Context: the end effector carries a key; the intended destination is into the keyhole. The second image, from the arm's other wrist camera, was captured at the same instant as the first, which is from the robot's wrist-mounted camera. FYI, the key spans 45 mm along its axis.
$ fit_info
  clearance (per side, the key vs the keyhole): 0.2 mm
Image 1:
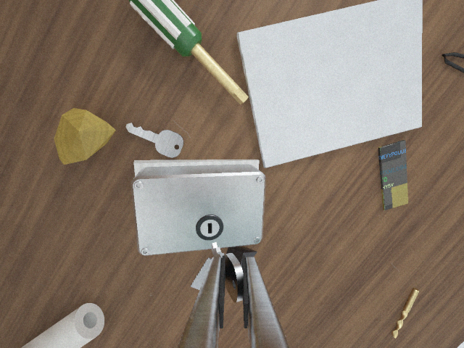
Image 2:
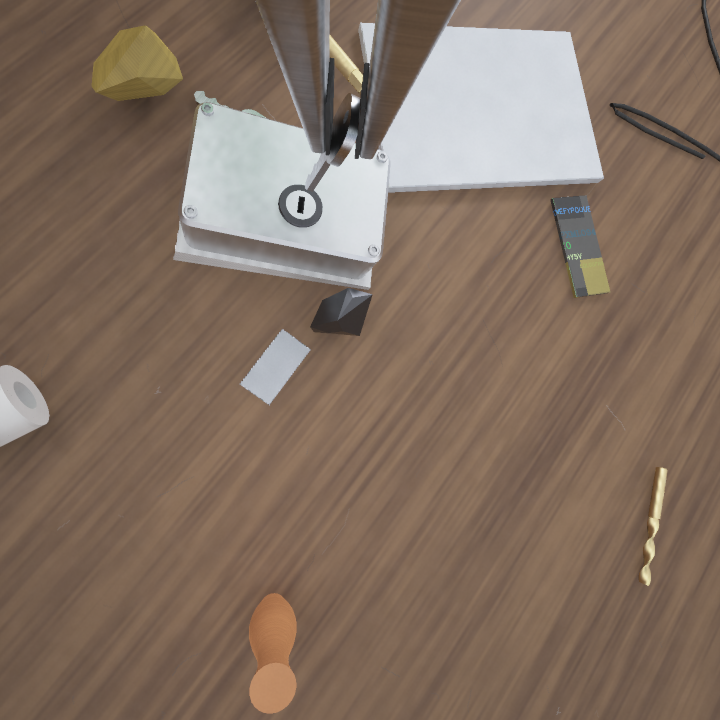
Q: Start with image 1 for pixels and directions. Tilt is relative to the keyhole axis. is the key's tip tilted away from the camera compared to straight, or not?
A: yes
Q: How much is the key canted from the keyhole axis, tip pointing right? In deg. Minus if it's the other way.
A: -11
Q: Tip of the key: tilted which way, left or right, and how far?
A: 11° to the left
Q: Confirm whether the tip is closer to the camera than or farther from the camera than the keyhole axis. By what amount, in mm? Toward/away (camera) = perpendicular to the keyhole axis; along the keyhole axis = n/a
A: 2 mm farther
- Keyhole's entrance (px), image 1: (209,228)
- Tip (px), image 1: (213,245)
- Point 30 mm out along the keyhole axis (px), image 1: (214,252)
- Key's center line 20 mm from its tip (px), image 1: (223,261)
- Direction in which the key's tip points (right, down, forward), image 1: [-0.37, -0.14, 0.92]
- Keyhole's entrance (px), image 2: (301,204)
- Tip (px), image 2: (308,186)
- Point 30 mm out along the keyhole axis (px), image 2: (312,169)
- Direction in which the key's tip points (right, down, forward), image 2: [-0.45, 0.20, 0.87]
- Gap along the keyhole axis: 20 mm
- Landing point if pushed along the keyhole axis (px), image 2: (300,208)
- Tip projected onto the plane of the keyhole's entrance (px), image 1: (210,230)
